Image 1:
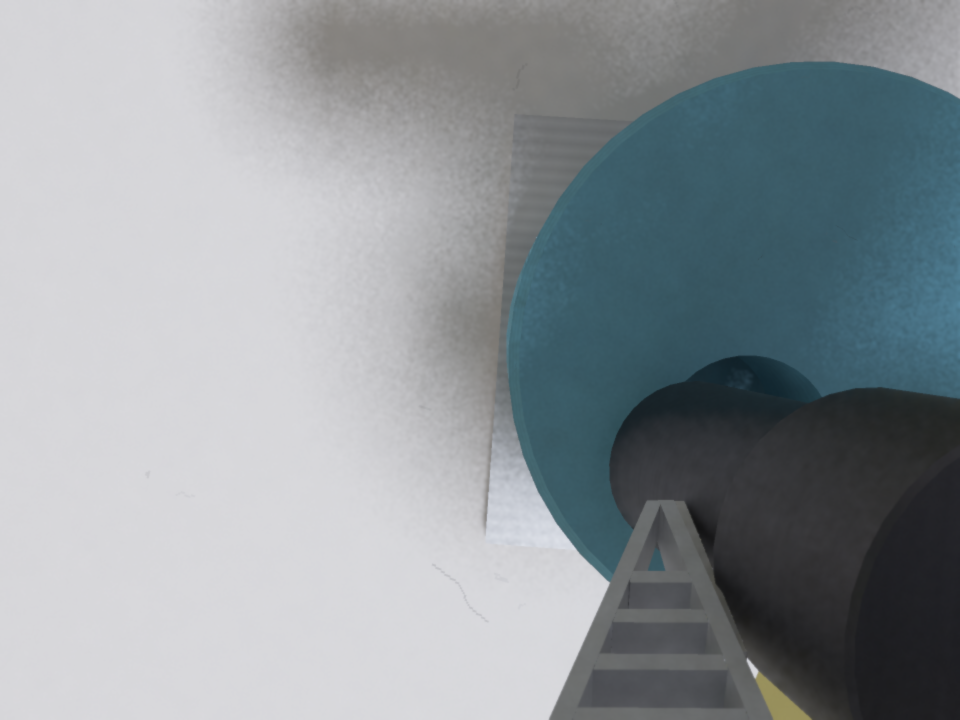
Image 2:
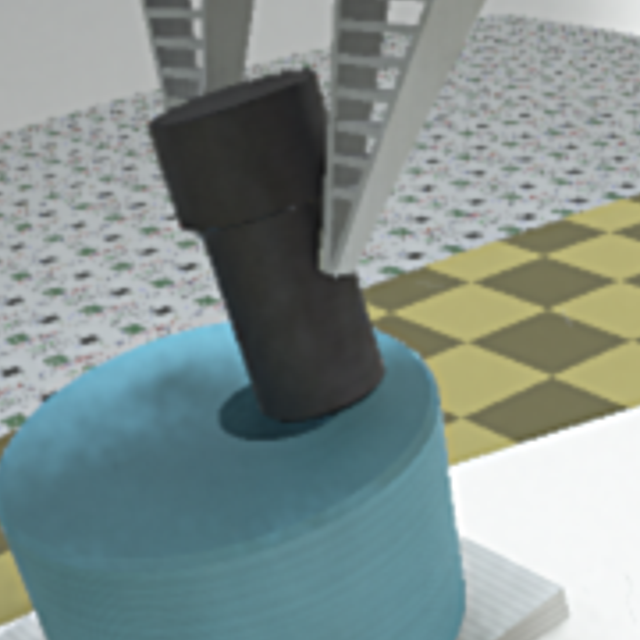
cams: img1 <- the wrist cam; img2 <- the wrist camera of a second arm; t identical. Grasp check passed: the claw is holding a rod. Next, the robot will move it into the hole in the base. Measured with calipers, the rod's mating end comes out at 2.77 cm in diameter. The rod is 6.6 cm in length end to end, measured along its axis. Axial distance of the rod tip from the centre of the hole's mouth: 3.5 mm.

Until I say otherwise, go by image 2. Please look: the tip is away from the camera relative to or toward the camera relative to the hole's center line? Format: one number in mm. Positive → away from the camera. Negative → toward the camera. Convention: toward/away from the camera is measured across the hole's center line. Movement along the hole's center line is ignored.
-6.5
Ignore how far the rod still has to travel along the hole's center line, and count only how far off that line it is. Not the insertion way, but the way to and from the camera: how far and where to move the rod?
6.5 mm farther from the camera
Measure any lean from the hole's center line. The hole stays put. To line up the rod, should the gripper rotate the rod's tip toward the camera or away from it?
Rotate the tip 8° away from the camera.
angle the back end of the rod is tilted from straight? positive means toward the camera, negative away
-8°
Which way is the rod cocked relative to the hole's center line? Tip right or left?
right
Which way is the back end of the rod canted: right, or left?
It's canted left.
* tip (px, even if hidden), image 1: [686, 464]
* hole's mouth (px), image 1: [746, 440]
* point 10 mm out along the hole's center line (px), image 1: [767, 452]
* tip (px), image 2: [325, 396]
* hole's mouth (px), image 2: [282, 404]
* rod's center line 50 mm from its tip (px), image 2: [254, 173]
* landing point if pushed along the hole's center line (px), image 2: [327, 410]
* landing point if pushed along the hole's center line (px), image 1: [681, 459]
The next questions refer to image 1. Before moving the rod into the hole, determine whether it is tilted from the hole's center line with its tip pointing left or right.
left
